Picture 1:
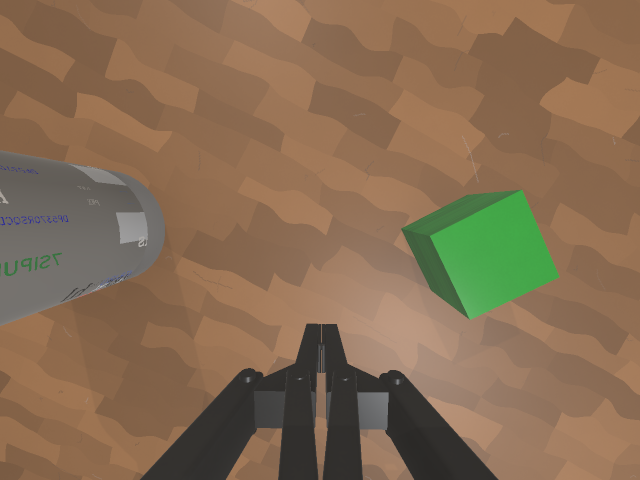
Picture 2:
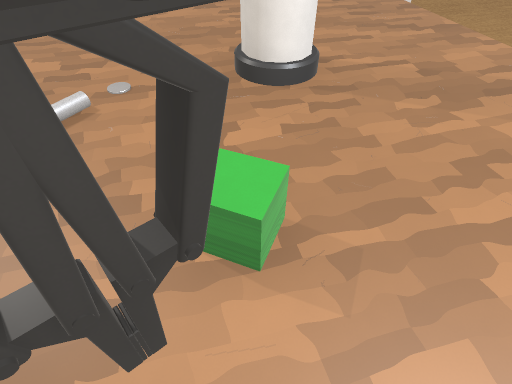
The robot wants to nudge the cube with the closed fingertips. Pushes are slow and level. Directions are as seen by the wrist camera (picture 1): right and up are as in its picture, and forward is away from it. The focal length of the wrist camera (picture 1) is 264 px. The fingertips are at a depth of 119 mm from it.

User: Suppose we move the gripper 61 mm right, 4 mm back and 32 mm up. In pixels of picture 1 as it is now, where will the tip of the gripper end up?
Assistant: (463, 265)

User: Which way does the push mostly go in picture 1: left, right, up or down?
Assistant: right

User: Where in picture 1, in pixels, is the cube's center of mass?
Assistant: (468, 249)

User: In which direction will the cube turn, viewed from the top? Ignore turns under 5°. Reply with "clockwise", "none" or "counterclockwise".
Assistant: none

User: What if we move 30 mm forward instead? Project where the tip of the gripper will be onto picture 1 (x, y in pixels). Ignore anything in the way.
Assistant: (321, 316)

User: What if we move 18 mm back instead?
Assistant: (321, 353)

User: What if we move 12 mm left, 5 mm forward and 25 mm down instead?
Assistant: (296, 386)
